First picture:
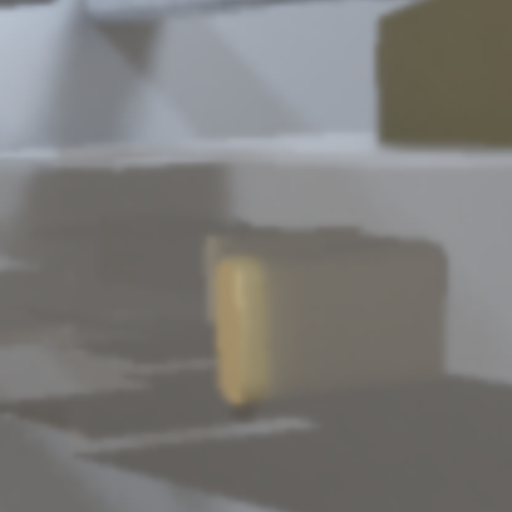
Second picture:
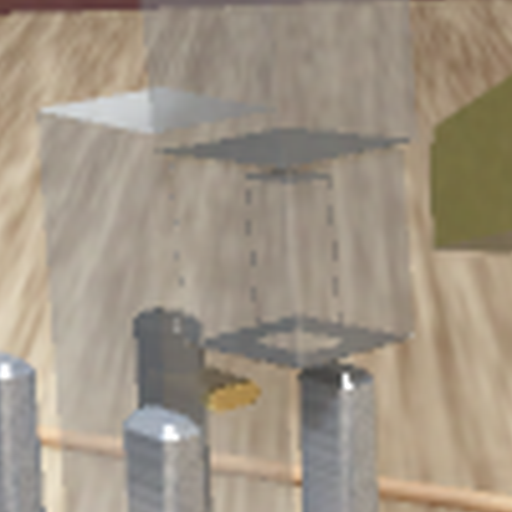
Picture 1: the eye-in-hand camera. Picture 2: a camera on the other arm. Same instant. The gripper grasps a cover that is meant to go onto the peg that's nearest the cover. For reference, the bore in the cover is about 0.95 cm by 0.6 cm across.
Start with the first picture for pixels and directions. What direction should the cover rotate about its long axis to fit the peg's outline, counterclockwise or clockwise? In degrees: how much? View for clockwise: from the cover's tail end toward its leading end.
0.0°
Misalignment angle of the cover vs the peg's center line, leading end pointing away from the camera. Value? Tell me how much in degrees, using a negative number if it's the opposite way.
-3.4
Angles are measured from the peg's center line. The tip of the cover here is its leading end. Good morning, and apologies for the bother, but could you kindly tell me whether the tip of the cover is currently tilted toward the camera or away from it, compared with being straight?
Toward
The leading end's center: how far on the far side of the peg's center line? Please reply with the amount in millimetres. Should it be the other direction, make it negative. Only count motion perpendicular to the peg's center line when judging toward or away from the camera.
2.3
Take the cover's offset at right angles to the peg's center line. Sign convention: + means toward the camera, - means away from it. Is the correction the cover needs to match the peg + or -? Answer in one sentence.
The correction is +.
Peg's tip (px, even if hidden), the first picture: (24, 308)
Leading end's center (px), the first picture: (77, 270)
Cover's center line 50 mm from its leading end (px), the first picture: (491, 318)
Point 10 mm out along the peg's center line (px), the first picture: (78, 318)
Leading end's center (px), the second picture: (299, 341)
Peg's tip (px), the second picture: (335, 365)
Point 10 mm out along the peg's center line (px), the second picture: (333, 275)
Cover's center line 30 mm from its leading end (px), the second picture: (278, 62)
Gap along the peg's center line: 2.7 mm
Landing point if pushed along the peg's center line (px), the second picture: (300, 365)
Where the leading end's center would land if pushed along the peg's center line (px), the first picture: (63, 268)
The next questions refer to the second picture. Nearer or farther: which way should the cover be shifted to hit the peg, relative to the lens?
Nearer
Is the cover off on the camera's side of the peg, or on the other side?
the other side
